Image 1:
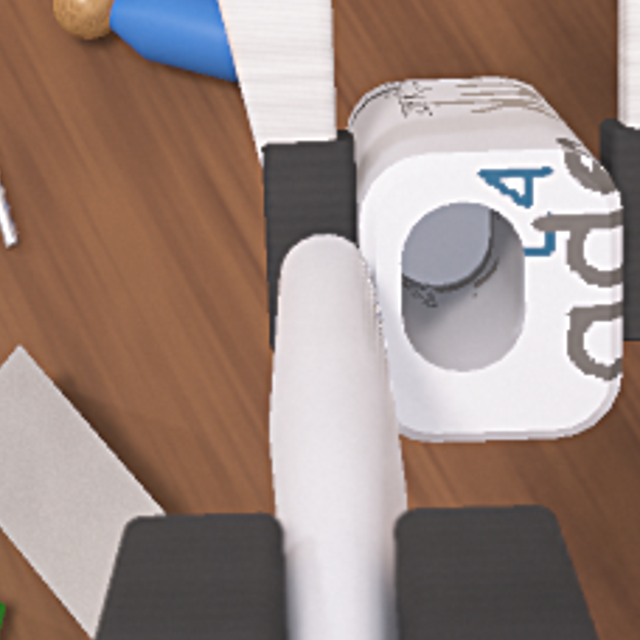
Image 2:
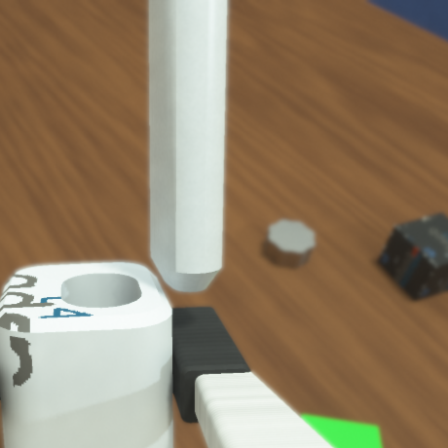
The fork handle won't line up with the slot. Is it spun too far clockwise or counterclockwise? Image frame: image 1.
It's spun 12° too far counterclockwise.
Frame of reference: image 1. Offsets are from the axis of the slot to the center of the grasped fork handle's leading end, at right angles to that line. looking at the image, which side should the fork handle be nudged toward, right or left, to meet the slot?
right
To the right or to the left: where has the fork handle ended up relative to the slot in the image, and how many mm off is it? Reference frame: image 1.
To the left, 14 mm
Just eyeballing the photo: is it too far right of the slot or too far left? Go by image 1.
It's too far left.
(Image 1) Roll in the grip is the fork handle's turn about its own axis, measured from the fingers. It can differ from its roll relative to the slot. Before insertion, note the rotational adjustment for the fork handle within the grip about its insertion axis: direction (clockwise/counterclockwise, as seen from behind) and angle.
Clockwise, 12°
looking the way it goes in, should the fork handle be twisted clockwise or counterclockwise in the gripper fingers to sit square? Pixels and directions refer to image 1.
clockwise
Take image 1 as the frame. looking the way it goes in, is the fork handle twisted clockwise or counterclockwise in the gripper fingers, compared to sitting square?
counterclockwise
